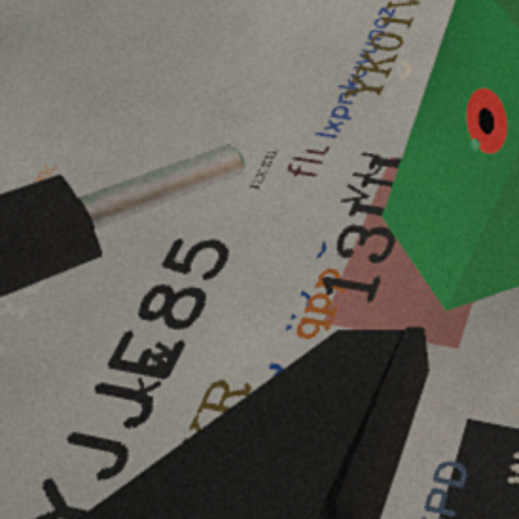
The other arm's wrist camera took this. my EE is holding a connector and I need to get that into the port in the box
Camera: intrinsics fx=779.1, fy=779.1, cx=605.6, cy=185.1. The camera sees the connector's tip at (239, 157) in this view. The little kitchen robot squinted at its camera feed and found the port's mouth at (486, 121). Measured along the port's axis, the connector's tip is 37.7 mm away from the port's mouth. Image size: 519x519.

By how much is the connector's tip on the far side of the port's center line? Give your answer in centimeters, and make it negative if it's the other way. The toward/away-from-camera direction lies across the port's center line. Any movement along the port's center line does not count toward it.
0.1

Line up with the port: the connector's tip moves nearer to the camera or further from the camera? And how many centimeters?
nearer, 0.1 cm

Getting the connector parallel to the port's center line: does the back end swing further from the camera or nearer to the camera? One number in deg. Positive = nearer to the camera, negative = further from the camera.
3.1

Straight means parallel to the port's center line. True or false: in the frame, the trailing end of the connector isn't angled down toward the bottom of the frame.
False

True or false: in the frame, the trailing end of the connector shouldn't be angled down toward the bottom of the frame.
True

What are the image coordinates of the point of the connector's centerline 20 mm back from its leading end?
(59, 223)

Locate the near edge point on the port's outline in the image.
(494, 119)

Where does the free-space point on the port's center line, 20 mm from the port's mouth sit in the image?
(371, 137)

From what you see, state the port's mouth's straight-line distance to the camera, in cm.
12.5 cm

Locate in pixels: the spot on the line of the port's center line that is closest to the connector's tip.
(242, 156)

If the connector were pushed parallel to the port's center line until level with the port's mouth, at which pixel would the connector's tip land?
(482, 122)

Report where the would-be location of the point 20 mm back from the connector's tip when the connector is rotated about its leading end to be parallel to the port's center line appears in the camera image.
(47, 185)
